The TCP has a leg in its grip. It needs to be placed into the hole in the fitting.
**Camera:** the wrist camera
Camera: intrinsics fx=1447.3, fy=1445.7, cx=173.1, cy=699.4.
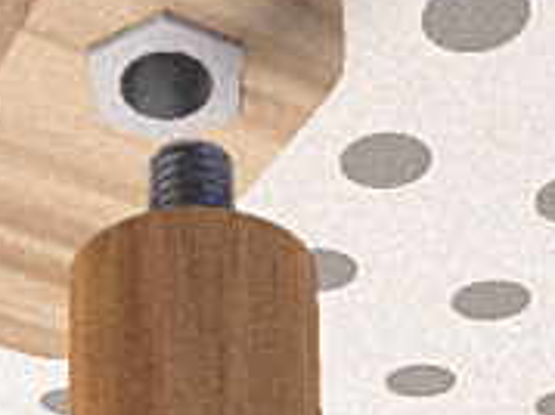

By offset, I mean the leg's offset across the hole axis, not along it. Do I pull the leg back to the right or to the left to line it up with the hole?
left

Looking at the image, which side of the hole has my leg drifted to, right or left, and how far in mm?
Right, 2.7 mm

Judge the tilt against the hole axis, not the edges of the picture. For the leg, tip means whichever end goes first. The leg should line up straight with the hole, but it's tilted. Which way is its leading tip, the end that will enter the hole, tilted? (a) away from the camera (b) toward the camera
b

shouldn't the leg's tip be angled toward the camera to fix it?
no

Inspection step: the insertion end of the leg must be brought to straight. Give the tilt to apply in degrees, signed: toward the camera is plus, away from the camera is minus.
-4°
